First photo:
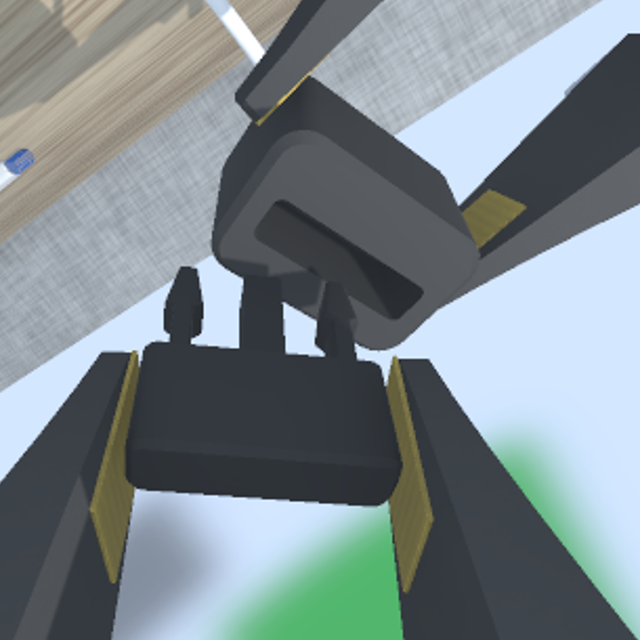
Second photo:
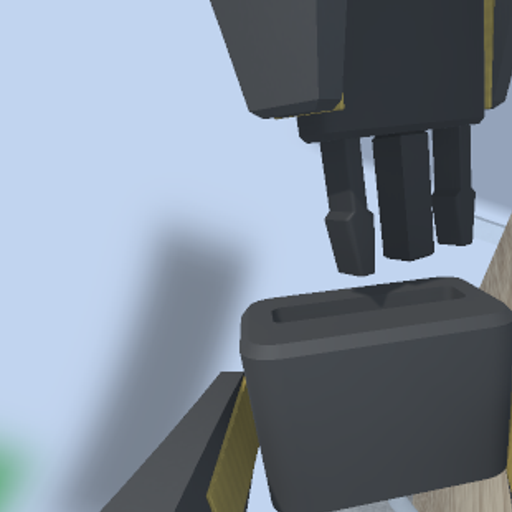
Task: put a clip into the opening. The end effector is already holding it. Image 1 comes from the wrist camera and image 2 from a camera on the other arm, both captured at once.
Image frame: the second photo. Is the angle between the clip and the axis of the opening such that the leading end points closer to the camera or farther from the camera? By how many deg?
0°
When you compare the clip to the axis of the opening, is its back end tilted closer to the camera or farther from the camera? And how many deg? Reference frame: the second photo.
0°
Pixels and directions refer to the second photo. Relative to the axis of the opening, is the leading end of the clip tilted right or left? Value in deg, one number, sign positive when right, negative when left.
2
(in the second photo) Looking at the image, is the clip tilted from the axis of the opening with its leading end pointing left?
no
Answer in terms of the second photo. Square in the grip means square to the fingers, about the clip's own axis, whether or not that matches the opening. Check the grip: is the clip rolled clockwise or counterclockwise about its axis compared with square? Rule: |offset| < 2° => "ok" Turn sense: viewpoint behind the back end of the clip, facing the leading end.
clockwise
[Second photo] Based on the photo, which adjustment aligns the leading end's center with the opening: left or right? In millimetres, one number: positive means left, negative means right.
7.9
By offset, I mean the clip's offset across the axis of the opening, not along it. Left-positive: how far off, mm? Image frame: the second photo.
-7.9 mm
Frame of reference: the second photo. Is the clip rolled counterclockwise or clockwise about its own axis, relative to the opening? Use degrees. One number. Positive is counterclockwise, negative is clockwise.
26
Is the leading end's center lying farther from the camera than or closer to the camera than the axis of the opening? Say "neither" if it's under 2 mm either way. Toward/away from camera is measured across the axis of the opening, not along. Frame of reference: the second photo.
farther
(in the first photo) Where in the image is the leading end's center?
(259, 292)
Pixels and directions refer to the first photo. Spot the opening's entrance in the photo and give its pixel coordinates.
(341, 264)
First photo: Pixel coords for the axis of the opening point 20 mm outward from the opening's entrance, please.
(350, 330)
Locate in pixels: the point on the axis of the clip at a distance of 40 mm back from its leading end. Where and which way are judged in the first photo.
(263, 464)
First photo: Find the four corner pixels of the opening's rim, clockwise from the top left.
(279, 195), (427, 291), (394, 323), (249, 235)
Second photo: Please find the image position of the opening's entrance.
(369, 303)
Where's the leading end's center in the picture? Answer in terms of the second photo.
(409, 256)
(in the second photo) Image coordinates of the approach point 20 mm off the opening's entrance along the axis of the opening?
(359, 180)
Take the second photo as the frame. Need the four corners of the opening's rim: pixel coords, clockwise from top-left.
(271, 308), (450, 285), (469, 297), (273, 324)
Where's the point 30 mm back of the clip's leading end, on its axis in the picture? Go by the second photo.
(394, 76)
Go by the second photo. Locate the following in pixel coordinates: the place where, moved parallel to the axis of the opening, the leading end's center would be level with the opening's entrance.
(410, 282)
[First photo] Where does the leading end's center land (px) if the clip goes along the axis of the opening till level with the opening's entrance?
(260, 277)
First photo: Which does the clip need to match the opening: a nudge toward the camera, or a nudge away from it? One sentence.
It needs a nudge toward the camera.
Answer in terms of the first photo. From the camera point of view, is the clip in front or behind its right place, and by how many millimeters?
Behind, 1.6 mm
